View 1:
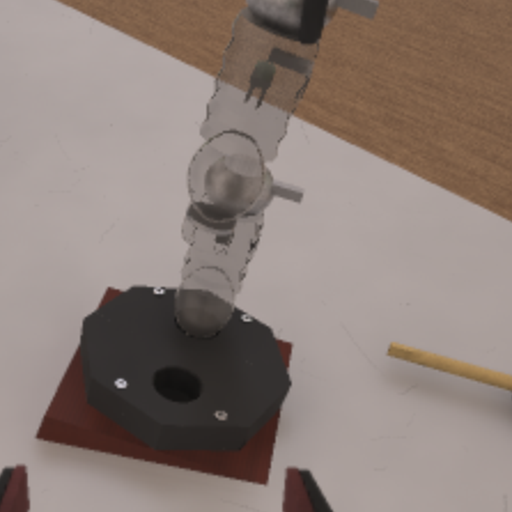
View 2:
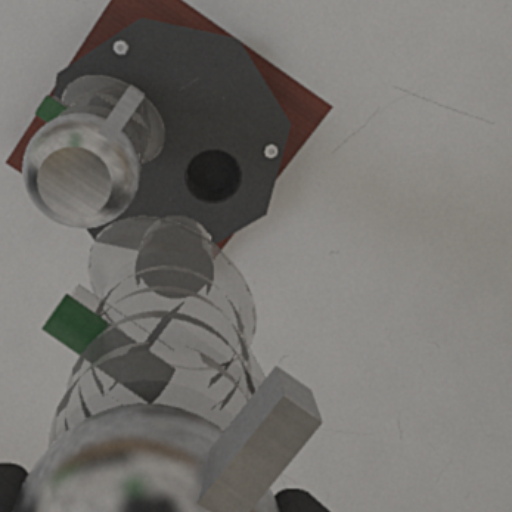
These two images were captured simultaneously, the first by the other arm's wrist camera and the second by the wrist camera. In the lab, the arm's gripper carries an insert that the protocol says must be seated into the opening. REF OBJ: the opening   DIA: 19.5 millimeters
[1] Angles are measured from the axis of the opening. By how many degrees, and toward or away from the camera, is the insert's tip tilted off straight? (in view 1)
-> 4.3 degrees, toward the camera.

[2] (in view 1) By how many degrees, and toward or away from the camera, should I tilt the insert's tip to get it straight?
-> 4.3 degrees, away from the camera.

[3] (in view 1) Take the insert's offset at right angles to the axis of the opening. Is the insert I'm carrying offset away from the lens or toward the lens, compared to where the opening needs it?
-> It's offset away from the lens.

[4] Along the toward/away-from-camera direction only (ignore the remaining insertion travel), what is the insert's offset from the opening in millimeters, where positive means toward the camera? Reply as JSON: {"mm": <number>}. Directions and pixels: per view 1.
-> {"mm": -11}

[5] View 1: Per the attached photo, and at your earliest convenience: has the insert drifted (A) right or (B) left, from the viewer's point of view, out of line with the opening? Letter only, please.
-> B

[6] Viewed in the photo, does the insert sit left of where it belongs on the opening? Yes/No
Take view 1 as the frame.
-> Yes

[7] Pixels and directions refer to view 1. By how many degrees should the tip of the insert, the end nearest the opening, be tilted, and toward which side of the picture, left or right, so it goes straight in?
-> 3.9° to the right
